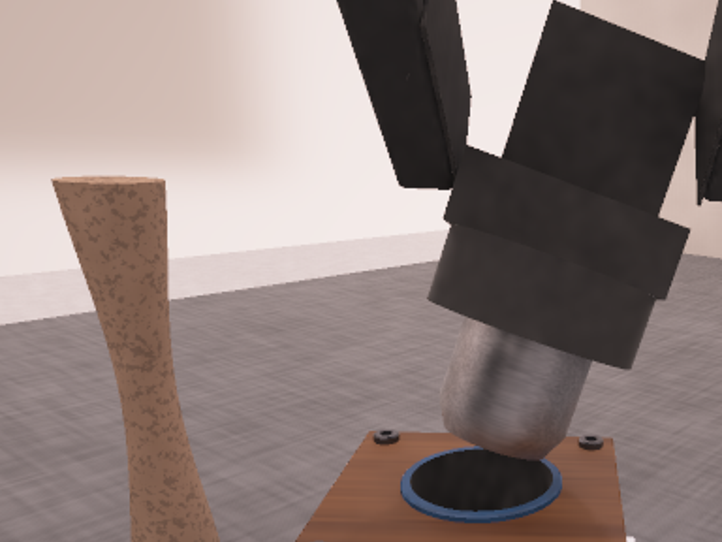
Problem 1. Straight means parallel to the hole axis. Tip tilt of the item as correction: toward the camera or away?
As correction, the tip should be tilted 11° away from the camera.
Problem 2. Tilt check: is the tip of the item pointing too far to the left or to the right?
left
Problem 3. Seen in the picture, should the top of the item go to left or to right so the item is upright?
left
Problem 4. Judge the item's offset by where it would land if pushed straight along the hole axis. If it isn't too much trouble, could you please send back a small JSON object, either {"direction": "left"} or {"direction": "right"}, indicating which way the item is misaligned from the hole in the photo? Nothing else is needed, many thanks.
{"direction": "right"}
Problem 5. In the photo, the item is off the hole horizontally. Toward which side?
The right side
